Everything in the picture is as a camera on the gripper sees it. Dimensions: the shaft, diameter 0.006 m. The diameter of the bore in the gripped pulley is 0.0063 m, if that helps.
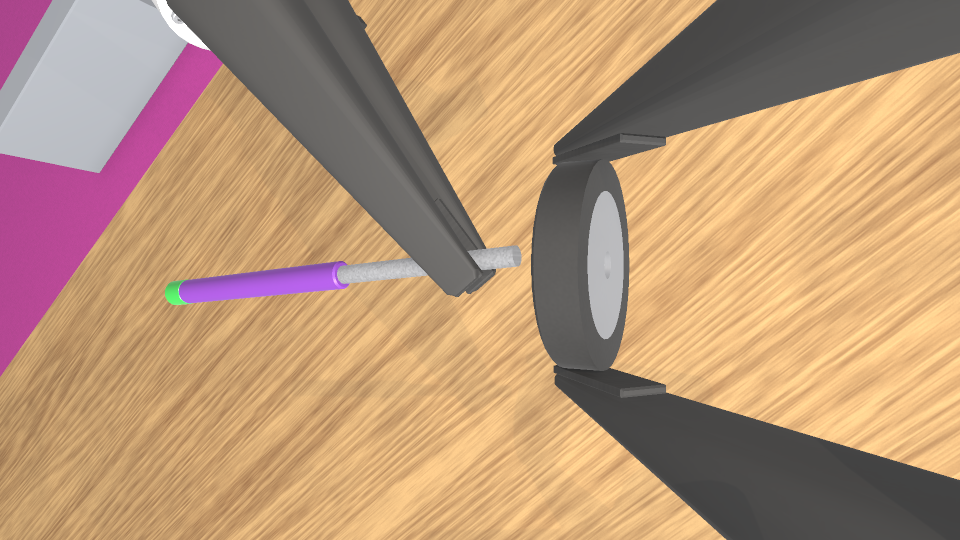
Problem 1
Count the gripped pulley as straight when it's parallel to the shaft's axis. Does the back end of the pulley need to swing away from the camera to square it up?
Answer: No
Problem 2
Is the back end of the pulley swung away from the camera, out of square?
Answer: Yes
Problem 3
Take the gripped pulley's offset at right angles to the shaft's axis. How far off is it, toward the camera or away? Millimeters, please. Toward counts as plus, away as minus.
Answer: +16.0 mm
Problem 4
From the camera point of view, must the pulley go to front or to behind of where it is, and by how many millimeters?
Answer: To behind, 16.0 mm
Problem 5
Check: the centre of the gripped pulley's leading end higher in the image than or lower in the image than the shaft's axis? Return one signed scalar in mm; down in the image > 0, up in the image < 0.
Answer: 3.6
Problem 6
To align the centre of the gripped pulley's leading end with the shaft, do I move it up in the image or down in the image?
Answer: up
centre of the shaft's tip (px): (517, 255)
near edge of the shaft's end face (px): (512, 256)
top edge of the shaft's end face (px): (515, 245)
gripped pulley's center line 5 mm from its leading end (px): (586, 265)
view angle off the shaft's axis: 66°
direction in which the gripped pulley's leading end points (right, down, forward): [-0.90, 0.00, 0.44]
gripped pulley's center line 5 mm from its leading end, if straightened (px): (586, 263)
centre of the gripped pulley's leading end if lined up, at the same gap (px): (585, 248)
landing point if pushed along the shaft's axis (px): (492, 272)
